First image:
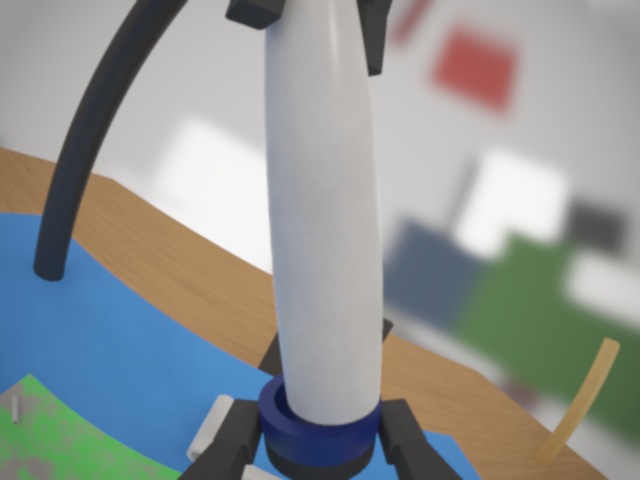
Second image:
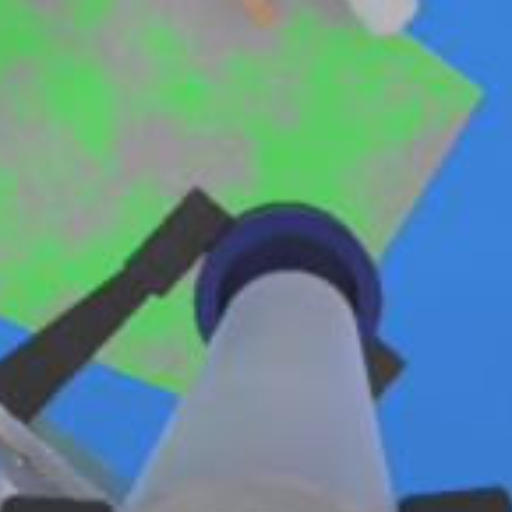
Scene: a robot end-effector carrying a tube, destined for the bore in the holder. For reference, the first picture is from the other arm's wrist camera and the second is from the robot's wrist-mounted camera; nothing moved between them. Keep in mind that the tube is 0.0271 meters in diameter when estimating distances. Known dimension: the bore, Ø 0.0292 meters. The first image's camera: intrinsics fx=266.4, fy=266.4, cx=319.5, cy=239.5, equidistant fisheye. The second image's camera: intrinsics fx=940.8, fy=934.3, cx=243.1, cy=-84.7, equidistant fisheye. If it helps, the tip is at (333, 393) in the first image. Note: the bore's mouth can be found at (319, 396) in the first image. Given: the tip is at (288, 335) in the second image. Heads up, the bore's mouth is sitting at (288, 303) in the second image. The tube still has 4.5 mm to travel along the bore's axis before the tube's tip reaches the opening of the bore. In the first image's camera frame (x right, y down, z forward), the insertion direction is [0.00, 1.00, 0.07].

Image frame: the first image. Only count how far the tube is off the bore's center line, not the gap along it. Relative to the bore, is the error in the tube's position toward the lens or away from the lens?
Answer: Toward the lens

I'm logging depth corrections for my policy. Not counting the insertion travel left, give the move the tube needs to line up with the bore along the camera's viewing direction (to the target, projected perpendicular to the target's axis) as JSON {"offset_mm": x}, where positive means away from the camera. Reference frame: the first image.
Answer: {"offset_mm": 4}

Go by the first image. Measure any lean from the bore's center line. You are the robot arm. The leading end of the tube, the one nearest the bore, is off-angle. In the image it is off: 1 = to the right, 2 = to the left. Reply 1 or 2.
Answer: 1

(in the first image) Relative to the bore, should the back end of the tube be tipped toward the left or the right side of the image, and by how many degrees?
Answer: Toward the right side, 3 degrees

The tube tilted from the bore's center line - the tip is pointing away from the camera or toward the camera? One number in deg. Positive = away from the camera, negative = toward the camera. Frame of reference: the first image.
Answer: +1

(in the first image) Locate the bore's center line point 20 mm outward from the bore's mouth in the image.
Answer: (319, 342)

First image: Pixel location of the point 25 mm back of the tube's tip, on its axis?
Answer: (329, 318)

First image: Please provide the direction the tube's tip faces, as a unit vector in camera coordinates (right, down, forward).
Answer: [0.06, 0.99, 0.10]

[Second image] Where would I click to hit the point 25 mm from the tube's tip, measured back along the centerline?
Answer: (284, 364)

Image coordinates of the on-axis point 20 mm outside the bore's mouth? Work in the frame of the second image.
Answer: (291, 324)

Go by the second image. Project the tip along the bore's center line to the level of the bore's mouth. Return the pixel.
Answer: (288, 330)

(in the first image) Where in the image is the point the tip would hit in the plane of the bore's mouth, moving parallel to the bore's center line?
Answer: (333, 404)

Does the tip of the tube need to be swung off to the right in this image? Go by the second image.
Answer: No.
